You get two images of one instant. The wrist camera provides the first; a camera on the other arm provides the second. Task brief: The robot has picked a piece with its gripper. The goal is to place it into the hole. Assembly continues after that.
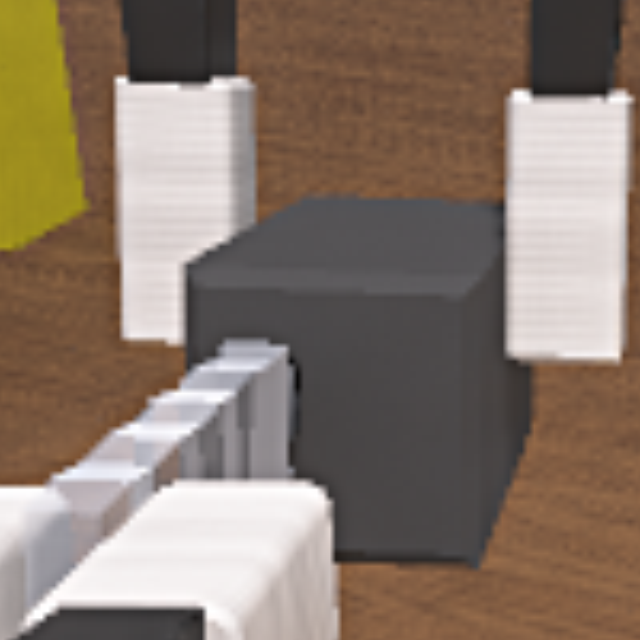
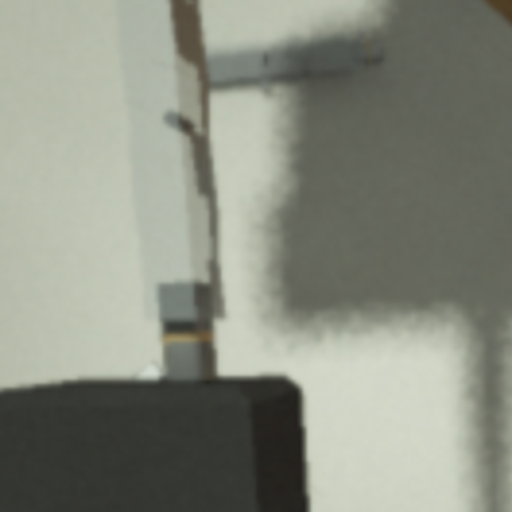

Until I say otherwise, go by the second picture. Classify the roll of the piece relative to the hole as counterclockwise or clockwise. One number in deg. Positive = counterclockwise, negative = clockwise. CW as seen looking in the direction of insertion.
0
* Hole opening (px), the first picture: (272, 396)
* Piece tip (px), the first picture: (273, 398)
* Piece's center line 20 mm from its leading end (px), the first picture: (208, 462)
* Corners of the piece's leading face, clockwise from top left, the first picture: (249, 359), (296, 360), (297, 436), (251, 434)
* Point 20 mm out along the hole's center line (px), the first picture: (205, 460)
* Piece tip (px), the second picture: (192, 380)
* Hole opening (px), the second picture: (194, 382)
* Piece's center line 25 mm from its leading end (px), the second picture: (165, 61)
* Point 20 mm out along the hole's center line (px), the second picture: (174, 130)
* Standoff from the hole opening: 0.2 mm
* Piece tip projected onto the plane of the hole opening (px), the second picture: (192, 382)
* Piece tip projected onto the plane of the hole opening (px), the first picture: (274, 397)
